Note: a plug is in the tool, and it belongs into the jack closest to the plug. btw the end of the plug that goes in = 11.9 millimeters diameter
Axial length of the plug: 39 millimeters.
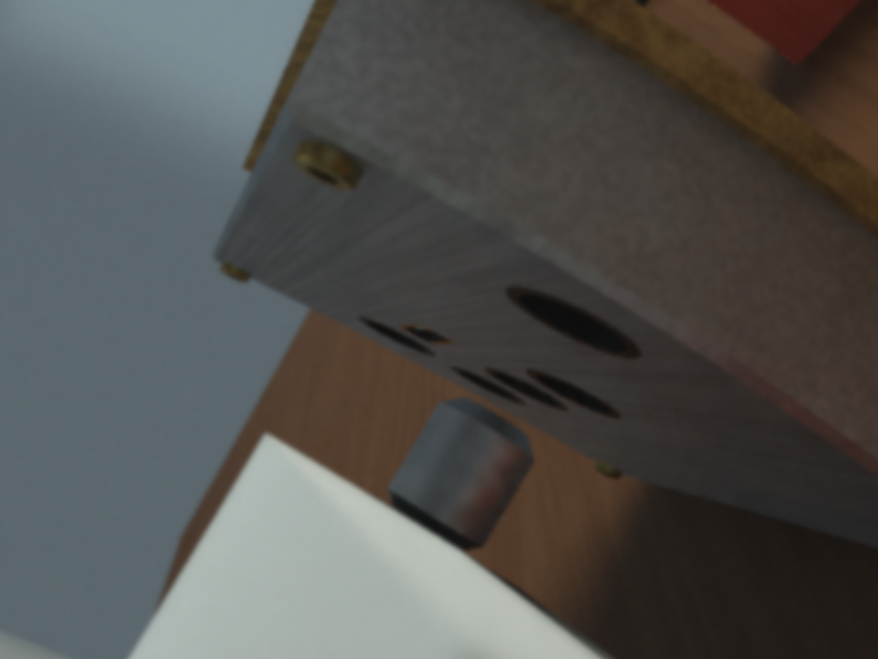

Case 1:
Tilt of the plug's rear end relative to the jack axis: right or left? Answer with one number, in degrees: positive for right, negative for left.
-5
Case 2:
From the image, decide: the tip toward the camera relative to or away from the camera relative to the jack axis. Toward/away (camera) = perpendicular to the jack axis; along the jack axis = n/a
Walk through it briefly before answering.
Tip at [495, 417], jack at [573, 323]
Gap along the axis ≈ 11.6 mm
Pushed straight in, it lands at [541, 319]
Its miss has a component of 10.8 px away from the camera
Scale that way ≈ 1.98 px/mm
Offset = 10.8 / 1.98 = 5.5 mm
Answer: away
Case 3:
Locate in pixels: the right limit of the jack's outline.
[626, 349]
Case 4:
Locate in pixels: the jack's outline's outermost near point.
[579, 311]
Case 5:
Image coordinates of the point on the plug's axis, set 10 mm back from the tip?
[446, 499]
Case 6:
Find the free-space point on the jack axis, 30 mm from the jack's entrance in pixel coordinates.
[442, 591]
